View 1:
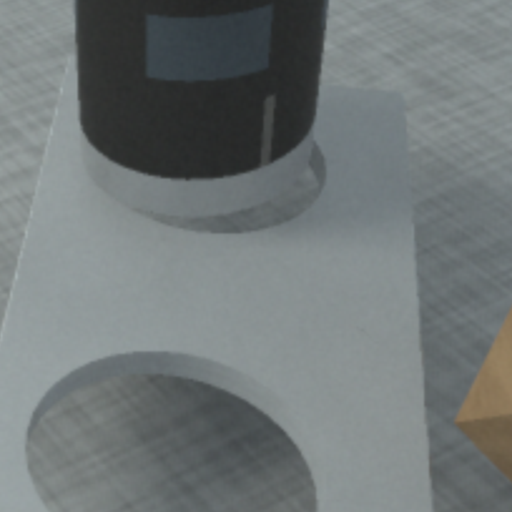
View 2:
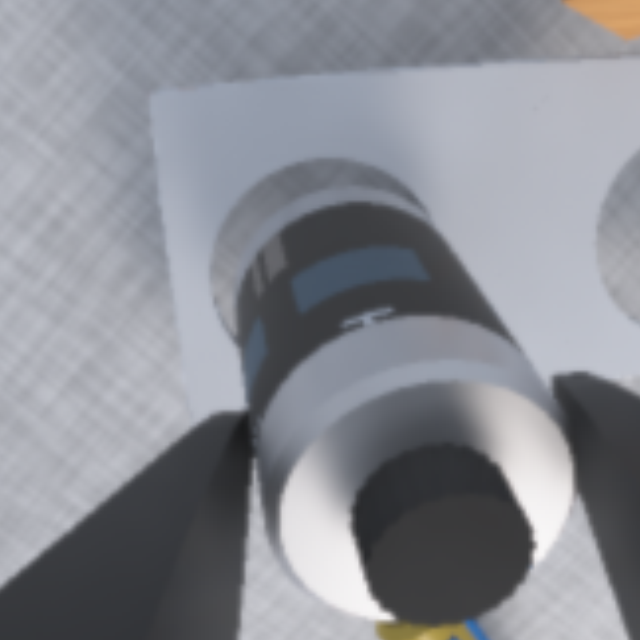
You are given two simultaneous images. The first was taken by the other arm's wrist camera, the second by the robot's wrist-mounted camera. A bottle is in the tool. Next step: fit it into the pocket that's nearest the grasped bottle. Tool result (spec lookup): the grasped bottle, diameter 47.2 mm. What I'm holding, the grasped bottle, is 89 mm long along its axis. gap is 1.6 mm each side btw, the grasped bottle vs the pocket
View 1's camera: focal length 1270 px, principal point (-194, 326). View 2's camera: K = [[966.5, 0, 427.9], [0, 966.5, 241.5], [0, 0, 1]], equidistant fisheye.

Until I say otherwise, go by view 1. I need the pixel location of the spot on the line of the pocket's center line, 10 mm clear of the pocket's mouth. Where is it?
(212, 119)
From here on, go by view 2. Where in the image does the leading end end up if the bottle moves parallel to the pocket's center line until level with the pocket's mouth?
(342, 285)
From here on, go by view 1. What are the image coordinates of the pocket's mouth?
(204, 157)
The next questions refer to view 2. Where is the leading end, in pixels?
(344, 289)
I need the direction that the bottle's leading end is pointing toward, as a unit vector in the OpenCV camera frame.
[-0.23, -0.37, 0.90]
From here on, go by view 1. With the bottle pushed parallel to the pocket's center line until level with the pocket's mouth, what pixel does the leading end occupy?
(191, 163)
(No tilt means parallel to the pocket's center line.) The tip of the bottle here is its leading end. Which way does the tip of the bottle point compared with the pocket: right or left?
Right
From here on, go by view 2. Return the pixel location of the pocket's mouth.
(328, 275)
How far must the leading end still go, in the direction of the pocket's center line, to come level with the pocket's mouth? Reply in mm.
3.1 mm
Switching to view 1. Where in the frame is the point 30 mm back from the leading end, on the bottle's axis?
(197, 32)
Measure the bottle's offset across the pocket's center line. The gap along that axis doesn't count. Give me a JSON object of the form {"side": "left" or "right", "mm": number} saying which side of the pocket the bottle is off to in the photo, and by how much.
{"side": "left", "mm": 2.5}
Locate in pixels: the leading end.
(193, 152)
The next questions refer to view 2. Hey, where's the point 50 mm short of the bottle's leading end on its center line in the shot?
(392, 413)
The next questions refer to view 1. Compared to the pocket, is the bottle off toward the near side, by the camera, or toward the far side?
Toward the near side, 3.0 mm.
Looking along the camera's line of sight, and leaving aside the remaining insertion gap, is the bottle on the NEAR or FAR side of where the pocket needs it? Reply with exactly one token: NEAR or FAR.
NEAR
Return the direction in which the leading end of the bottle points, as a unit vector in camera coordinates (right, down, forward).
[0.18, 0.70, 0.69]
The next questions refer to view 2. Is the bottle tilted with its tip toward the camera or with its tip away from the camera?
It's tilted 8° with its tip toward the camera.
